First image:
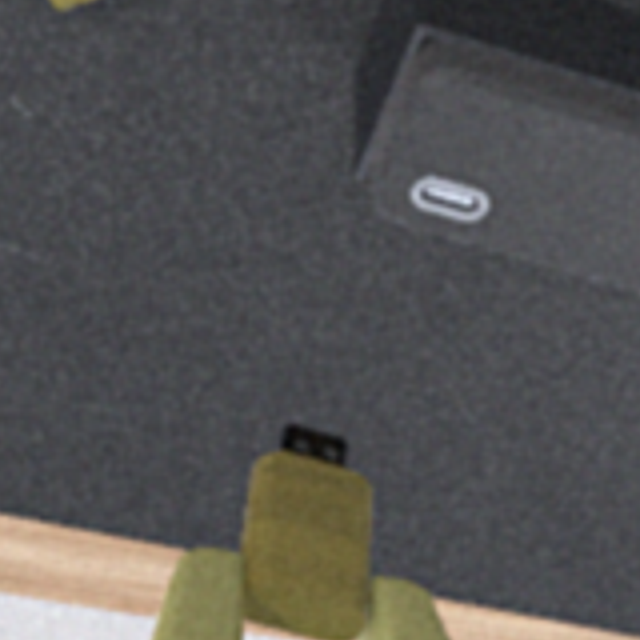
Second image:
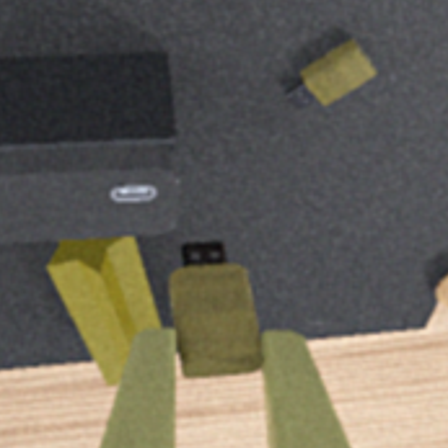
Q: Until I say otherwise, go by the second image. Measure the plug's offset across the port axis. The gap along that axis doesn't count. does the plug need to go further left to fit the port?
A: yes

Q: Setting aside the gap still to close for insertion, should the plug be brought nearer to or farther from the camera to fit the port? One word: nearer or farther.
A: farther

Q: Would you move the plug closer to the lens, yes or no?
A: No

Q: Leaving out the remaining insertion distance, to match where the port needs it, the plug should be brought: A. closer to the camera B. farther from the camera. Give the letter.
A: B
